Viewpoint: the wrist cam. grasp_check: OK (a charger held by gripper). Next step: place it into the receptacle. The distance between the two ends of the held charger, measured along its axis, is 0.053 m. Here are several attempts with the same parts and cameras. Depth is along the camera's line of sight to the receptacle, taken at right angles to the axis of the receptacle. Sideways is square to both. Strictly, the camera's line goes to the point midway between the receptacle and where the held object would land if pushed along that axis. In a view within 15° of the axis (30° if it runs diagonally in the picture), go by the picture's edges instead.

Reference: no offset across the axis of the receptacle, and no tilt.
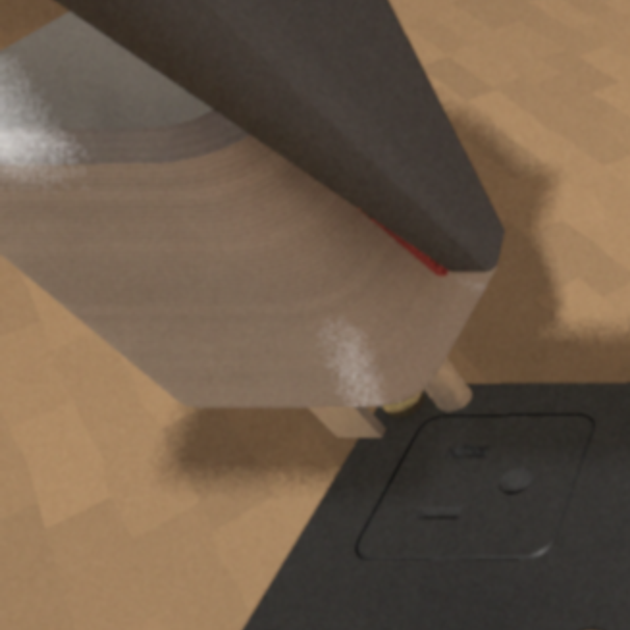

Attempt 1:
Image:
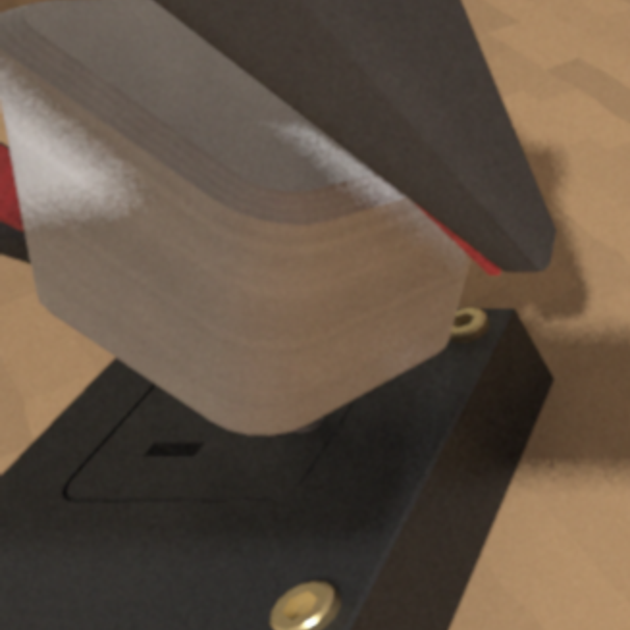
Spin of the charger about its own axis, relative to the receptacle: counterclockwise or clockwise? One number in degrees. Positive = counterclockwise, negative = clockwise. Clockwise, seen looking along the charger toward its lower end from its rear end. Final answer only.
-22.1
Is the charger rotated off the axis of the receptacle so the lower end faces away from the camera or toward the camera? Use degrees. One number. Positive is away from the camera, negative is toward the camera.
24.4
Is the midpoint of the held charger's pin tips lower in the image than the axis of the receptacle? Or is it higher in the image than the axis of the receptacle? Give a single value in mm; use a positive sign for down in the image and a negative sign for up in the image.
-4.0
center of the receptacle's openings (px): [236, 414]
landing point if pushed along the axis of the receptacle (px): [282, 414]

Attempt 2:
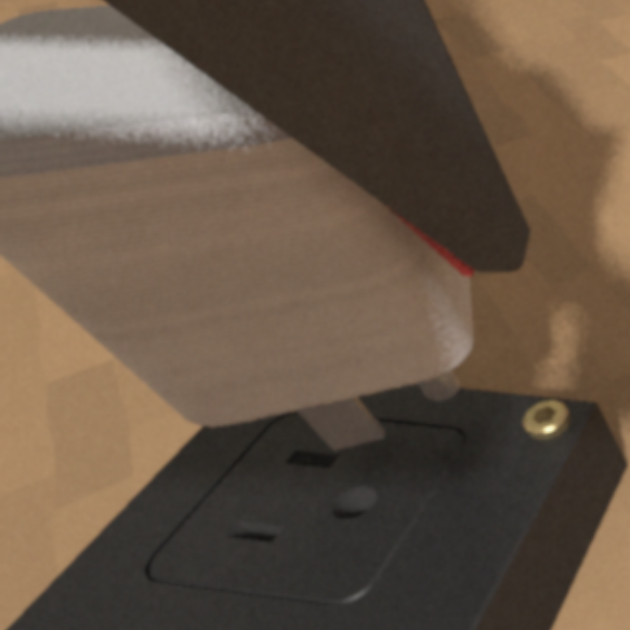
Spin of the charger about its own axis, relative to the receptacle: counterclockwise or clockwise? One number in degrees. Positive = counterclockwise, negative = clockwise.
30.3
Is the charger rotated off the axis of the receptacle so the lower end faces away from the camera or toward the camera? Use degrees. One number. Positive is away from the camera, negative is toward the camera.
2.4
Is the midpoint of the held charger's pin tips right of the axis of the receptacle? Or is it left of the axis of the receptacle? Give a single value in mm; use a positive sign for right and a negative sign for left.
16.4
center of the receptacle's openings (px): [316, 497]
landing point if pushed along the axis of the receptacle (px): [422, 427]

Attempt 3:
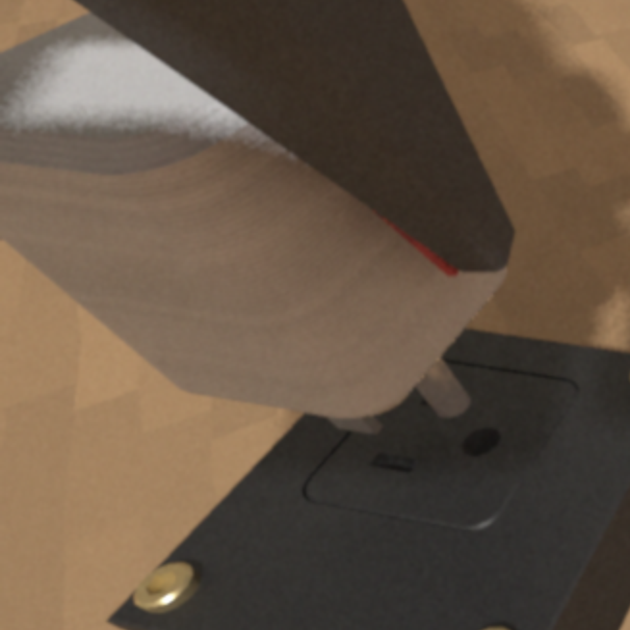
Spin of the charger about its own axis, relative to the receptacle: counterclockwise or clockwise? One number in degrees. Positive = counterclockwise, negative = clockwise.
0.0
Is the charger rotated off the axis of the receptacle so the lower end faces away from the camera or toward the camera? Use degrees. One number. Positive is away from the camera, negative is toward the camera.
-0.2
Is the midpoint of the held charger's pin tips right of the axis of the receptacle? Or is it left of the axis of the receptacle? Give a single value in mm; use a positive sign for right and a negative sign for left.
0.0
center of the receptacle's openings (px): [448, 436]
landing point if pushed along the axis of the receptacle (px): [448, 436]

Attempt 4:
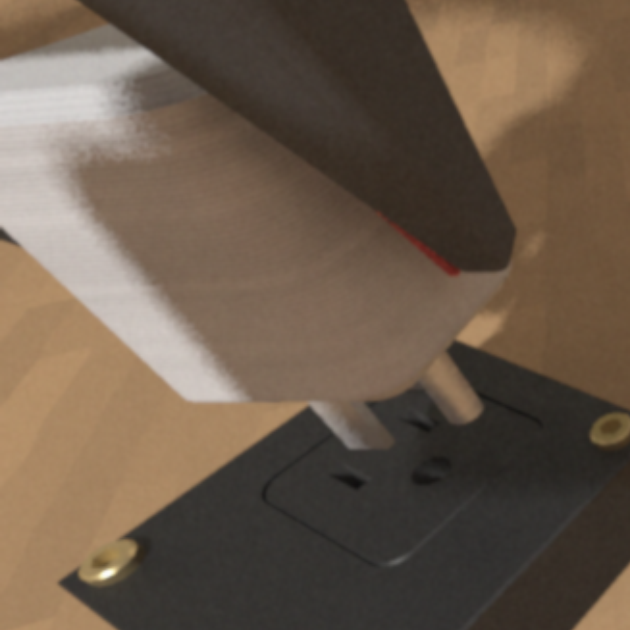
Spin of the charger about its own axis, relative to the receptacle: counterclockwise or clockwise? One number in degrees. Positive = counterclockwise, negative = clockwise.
21.7
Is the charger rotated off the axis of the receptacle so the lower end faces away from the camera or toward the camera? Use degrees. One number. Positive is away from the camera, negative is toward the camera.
-5.5
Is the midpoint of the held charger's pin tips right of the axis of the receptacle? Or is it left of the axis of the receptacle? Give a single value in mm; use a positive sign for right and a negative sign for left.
6.3
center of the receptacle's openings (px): [406, 458]
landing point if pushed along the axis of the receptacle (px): [464, 455]

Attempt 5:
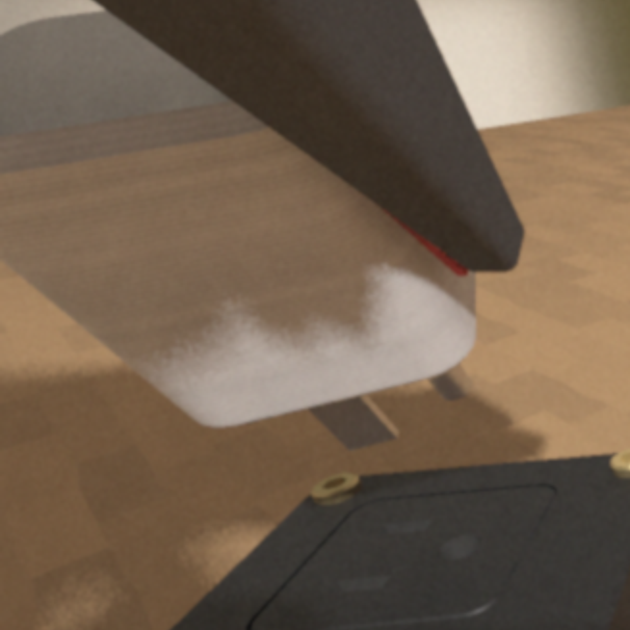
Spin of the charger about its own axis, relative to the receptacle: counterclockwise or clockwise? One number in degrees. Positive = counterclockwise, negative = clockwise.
14.8
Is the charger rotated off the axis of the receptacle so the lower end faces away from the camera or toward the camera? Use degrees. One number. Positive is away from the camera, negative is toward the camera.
17.0
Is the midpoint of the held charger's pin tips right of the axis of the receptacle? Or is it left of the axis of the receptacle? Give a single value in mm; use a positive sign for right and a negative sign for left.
7.5
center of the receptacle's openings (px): [418, 551]
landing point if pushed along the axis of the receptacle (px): [459, 500]

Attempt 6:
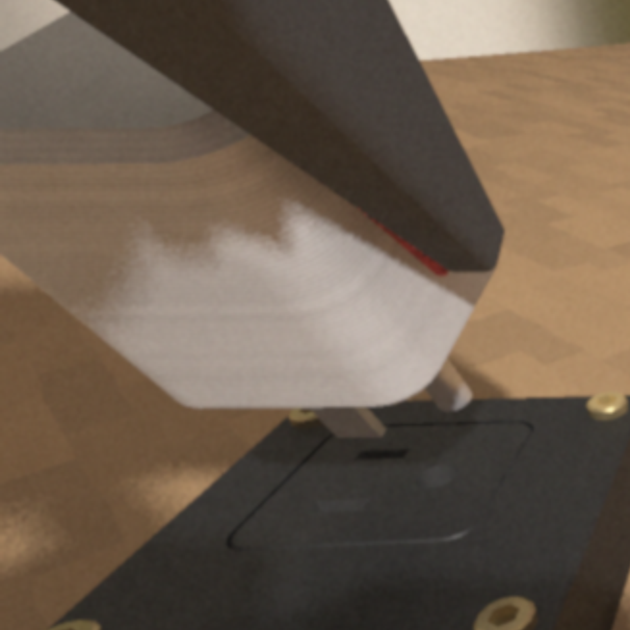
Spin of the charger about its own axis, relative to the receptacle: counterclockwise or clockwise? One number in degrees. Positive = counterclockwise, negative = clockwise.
-5.1
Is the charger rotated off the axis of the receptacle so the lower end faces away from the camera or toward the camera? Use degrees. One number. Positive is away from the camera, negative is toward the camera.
12.7
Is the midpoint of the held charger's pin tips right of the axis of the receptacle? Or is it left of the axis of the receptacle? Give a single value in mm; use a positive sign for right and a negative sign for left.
6.1
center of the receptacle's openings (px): [396, 477]
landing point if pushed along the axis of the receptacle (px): [440, 461]

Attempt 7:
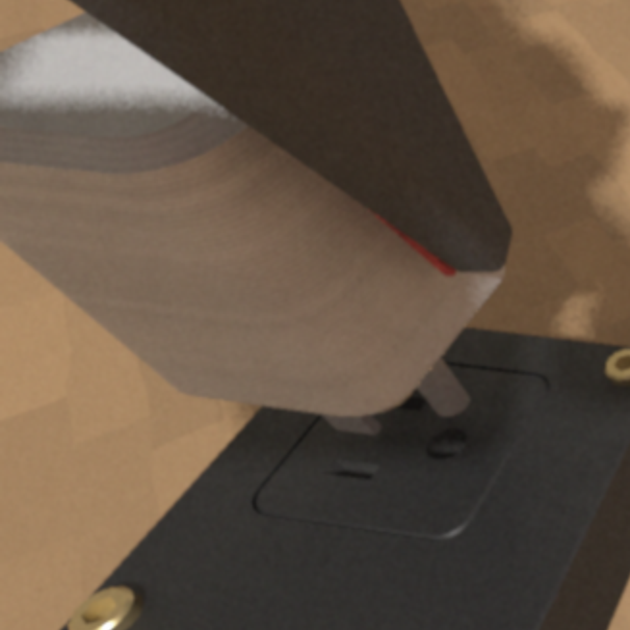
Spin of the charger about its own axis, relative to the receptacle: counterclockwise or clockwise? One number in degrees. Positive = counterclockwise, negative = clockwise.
-0.5
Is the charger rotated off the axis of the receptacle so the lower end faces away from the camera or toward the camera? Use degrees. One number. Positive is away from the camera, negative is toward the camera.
-1.4
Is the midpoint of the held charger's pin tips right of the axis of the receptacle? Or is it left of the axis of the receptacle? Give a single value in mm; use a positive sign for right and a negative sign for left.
4.2
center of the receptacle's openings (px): [410, 438]
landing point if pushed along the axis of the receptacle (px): [427, 412]
